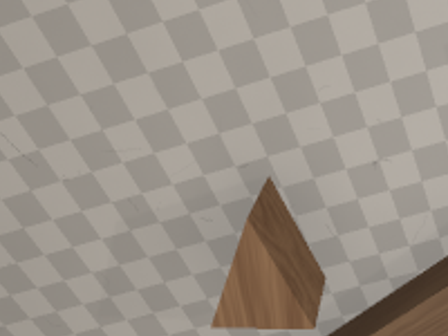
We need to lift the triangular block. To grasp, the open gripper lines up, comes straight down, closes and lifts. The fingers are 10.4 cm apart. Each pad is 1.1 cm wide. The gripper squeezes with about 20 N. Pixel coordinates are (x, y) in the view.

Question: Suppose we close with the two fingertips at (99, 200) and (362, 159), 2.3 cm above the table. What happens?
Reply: The fingers miss it, and close on air.
